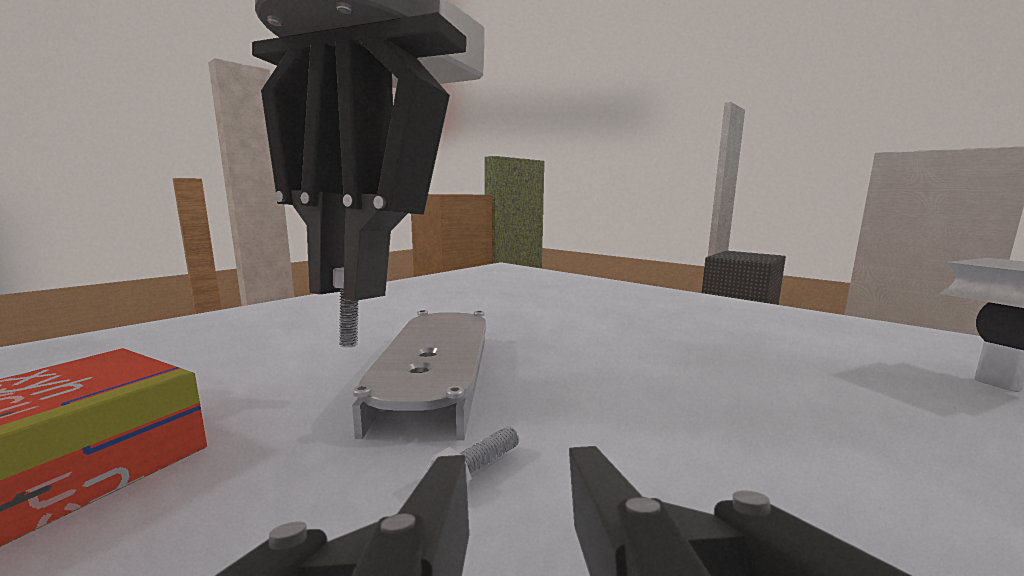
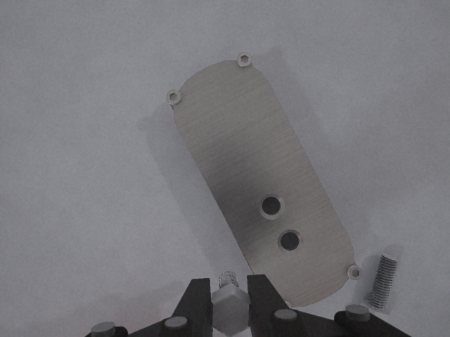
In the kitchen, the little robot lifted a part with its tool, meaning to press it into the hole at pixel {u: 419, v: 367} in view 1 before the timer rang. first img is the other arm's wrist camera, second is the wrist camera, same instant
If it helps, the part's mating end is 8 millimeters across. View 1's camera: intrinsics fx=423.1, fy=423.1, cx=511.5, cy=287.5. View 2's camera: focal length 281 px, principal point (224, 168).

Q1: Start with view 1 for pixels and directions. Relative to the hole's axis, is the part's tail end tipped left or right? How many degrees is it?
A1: Right, 5°
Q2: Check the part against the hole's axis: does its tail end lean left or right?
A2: Right
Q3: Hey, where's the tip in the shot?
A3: (348, 345)
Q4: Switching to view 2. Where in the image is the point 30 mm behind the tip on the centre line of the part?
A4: (230, 309)
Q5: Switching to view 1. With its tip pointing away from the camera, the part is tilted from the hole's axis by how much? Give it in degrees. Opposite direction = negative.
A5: -3
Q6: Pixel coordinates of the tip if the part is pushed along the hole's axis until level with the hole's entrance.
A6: (350, 365)
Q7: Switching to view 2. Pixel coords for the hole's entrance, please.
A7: (290, 242)
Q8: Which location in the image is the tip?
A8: (228, 279)
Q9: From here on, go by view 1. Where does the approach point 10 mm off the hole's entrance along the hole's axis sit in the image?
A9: (418, 346)
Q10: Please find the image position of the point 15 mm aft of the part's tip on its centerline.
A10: (349, 311)
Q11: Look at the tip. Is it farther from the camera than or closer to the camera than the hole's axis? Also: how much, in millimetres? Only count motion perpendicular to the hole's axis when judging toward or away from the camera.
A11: Farther, 11.1 mm
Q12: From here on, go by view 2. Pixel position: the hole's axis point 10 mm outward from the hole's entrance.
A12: (295, 249)
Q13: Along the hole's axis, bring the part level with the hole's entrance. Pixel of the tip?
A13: (228, 270)
